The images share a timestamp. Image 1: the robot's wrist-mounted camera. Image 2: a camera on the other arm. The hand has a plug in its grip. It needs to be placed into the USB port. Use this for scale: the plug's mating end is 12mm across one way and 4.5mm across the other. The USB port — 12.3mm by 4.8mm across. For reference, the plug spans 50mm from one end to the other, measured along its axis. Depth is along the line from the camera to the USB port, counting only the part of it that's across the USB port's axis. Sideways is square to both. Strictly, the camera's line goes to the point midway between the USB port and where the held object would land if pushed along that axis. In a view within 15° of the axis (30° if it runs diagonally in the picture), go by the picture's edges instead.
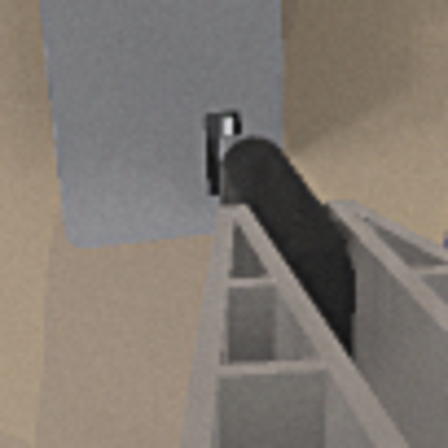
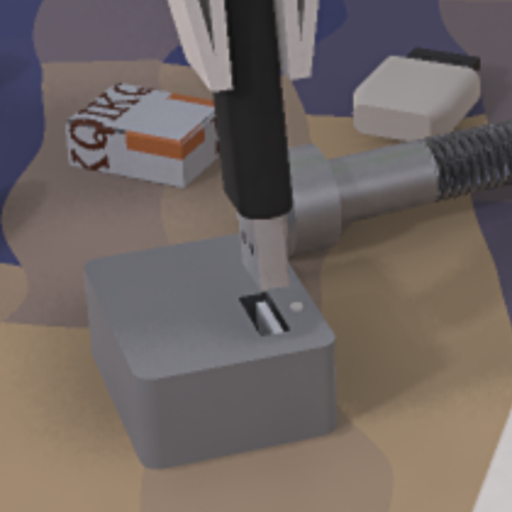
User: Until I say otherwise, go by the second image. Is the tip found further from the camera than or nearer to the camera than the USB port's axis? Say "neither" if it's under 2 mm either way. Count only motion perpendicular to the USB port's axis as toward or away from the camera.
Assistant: neither
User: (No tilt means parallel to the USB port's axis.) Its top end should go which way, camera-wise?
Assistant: Toward the camera.
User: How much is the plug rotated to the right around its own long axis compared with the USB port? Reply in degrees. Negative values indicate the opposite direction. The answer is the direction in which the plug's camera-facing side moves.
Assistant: -3
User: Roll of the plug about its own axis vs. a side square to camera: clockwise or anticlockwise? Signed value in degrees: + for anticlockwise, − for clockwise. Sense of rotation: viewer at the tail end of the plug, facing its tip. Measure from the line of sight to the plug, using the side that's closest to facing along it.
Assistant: 11
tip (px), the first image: [236, 178]
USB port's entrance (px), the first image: [223, 153]
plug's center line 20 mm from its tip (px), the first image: [263, 225]
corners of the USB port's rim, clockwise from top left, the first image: [204, 113], [240, 109], [242, 192], [208, 196]
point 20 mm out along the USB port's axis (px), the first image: [251, 217]
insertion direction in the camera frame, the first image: [-0.05, -0.51, 0.86]
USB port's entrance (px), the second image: [264, 313]
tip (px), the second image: [266, 275]
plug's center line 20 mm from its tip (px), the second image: [253, 149]
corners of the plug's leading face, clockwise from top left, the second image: [242, 264], [271, 259], [290, 287], [260, 292]
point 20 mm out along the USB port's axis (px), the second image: [258, 197]
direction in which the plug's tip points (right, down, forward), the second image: [0.06, 0.91, 0.40]
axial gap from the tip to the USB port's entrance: 7 mm
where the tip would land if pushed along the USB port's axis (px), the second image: [268, 315]
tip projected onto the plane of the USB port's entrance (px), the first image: [227, 157]
